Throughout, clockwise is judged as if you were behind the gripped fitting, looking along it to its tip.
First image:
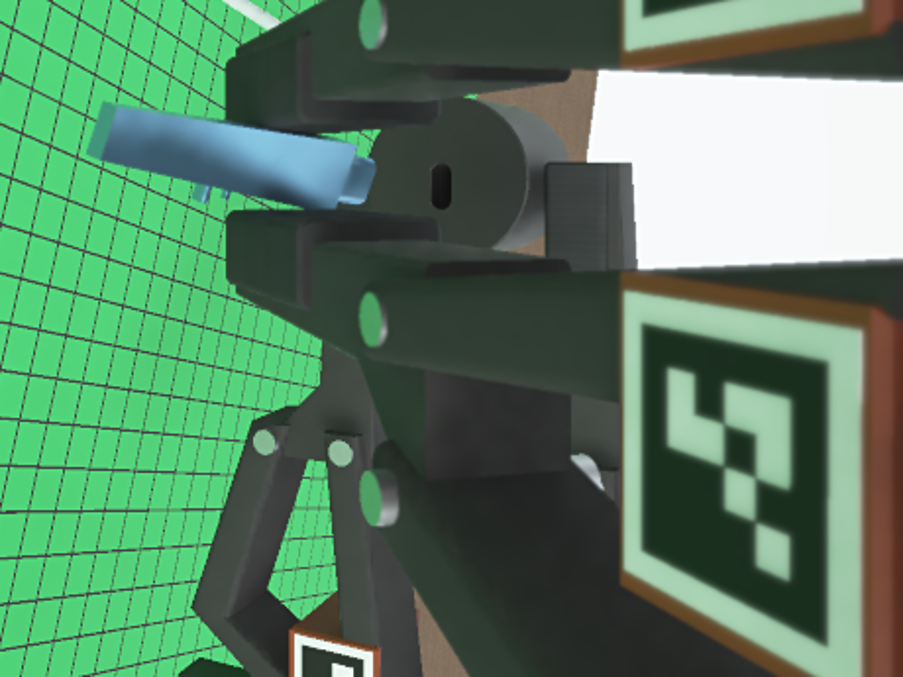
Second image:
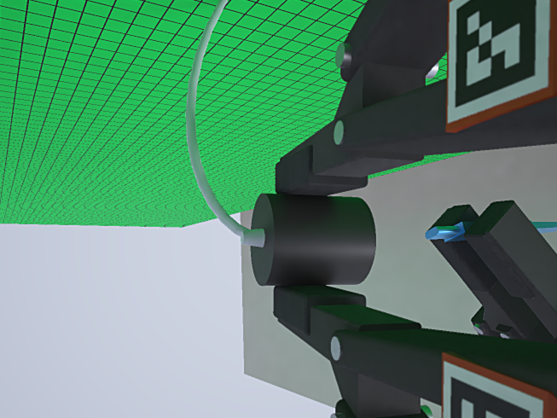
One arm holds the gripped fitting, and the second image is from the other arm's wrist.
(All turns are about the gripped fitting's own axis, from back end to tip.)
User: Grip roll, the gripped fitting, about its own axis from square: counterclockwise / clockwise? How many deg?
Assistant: clockwise, 19°

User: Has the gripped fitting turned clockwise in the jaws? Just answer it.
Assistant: yes

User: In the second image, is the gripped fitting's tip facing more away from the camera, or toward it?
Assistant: toward
